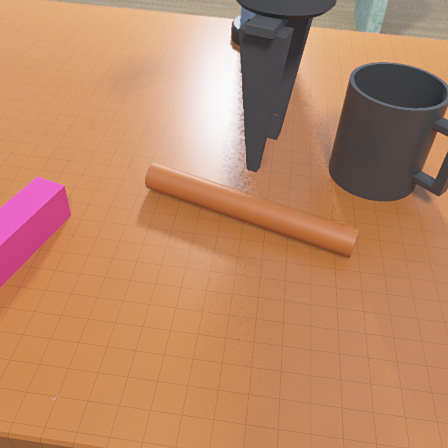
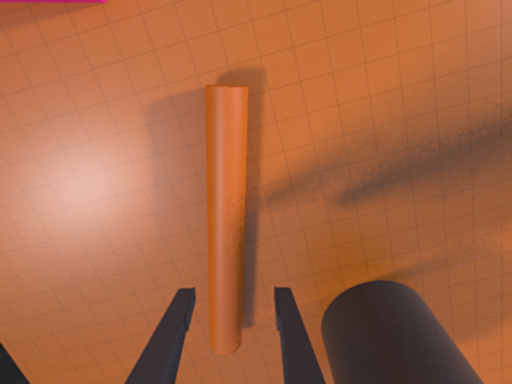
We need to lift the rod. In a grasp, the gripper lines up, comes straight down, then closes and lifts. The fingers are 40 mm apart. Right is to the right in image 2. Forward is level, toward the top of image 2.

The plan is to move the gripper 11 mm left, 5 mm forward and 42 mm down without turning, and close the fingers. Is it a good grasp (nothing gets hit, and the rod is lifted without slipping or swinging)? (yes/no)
no

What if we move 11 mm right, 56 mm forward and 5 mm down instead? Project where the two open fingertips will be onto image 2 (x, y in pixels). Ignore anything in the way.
(213, 187) and (299, 186)

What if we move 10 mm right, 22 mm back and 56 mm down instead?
(225, 267) and (283, 267)

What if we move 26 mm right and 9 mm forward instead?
(247, 277) and (326, 277)
